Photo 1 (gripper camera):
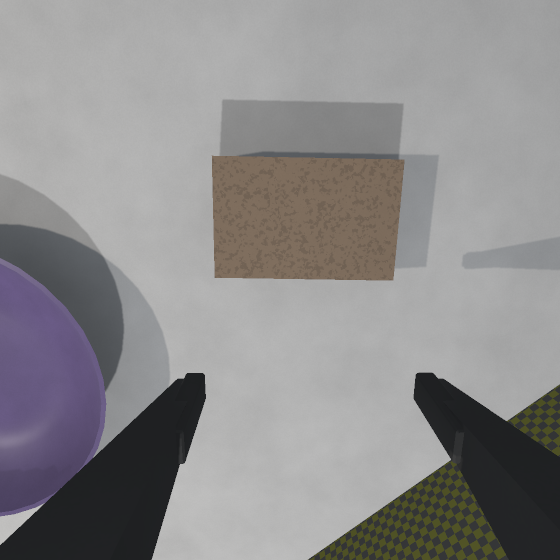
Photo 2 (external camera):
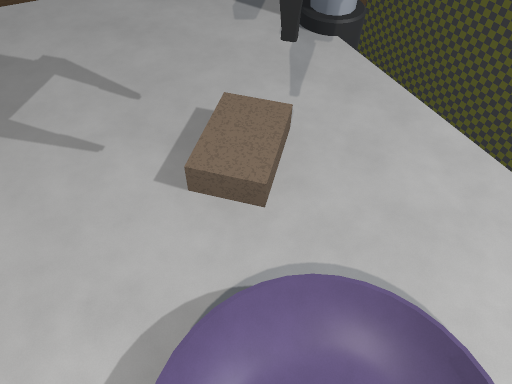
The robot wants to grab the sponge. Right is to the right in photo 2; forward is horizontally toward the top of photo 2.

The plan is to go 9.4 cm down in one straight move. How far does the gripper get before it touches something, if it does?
All the way
